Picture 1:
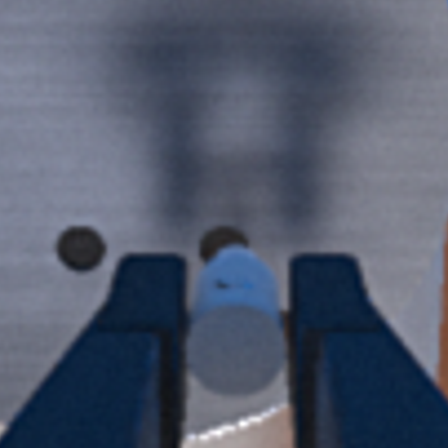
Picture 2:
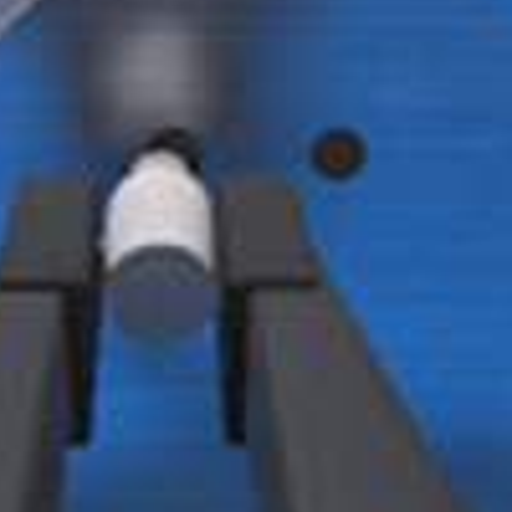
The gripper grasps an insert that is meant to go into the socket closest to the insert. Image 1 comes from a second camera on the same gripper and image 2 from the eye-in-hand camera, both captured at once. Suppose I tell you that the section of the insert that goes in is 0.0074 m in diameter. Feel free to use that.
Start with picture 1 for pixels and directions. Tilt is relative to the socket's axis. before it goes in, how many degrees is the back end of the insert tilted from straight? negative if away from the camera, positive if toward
+2°
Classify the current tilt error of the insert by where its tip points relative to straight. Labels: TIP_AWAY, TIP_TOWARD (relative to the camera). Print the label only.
TIP_AWAY
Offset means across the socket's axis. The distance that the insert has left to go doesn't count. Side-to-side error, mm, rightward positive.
1.9 mm
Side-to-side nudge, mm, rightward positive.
-1.9 mm
